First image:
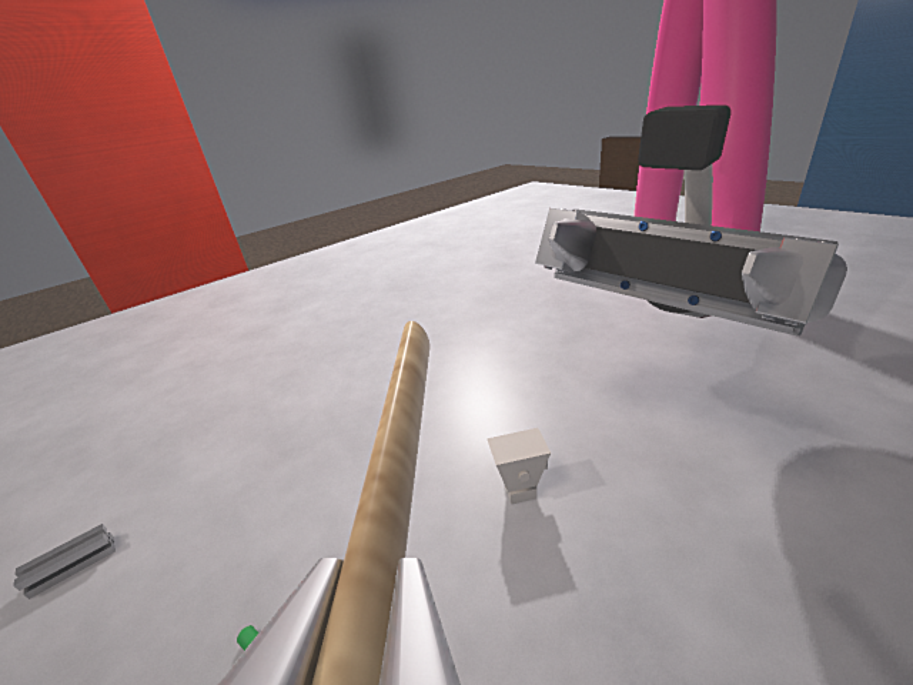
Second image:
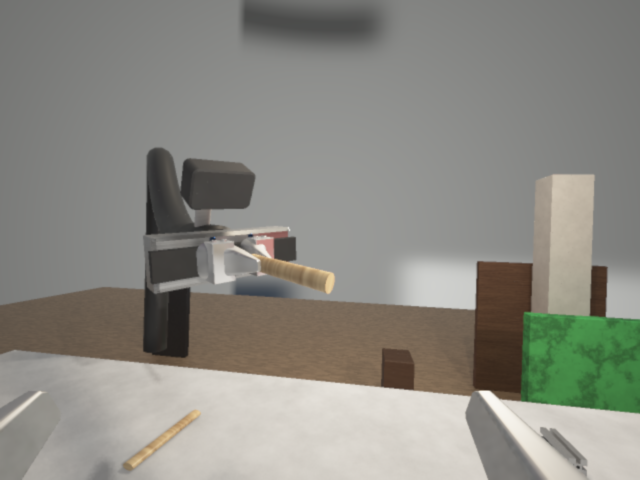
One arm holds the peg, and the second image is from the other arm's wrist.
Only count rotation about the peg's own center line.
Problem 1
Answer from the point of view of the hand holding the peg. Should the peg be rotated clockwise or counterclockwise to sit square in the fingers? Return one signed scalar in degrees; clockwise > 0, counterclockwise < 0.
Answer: 18
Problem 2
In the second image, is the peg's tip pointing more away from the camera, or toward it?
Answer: Toward
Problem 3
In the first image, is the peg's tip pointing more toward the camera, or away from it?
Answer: Away
